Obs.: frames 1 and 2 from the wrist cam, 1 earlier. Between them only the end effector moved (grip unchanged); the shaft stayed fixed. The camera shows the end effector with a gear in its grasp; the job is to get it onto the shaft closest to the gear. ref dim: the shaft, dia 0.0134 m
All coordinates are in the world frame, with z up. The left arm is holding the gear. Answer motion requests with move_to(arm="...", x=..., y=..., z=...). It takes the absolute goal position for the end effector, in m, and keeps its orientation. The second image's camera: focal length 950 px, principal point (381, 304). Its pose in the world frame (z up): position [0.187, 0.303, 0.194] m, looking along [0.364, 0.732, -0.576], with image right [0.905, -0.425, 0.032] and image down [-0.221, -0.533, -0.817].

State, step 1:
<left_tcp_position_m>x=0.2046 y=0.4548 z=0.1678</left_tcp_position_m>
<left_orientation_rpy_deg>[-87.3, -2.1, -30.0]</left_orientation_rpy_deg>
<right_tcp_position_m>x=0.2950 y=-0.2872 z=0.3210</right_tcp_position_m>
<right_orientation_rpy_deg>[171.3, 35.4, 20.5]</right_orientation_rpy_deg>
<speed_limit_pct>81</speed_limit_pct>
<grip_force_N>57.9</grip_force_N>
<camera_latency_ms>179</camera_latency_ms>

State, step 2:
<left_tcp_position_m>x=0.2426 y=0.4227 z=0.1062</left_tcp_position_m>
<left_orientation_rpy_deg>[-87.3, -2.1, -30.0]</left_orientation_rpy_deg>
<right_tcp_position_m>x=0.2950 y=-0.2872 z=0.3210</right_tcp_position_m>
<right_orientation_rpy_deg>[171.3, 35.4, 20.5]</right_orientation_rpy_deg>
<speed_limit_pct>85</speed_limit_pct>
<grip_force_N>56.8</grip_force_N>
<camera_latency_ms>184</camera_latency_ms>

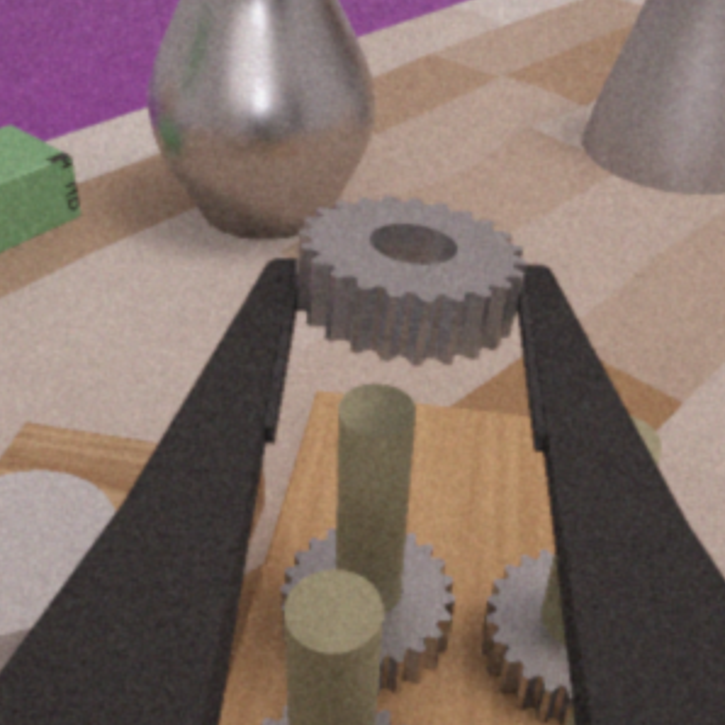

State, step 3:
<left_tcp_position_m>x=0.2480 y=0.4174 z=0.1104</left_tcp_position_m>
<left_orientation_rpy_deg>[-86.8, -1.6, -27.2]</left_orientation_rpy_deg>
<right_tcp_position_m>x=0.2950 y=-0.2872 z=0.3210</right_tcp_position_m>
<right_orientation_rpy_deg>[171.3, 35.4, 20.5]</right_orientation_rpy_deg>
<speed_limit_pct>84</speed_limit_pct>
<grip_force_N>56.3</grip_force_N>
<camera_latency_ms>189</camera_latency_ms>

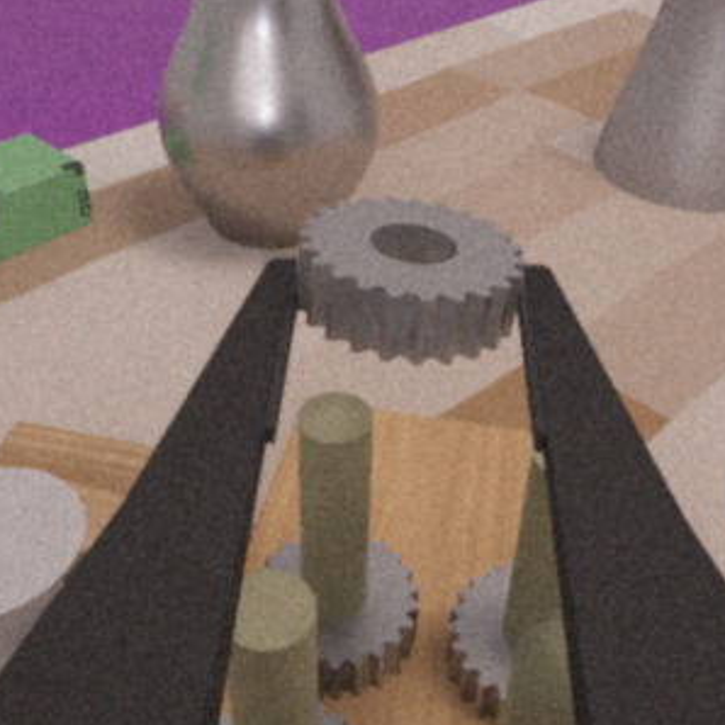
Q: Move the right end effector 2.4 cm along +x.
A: move_to(arm="right", x=0.3190, y=-0.2872, z=0.3210)

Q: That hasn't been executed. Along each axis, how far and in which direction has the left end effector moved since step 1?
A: x=0.0434 y=-0.0374 z=-0.0574
